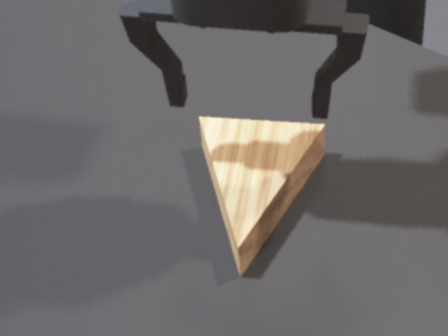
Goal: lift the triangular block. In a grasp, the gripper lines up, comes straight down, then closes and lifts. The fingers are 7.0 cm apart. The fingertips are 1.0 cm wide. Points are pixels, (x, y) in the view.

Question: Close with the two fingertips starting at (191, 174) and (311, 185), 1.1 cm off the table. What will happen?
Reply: It's held firmly, and lifts cleanly.
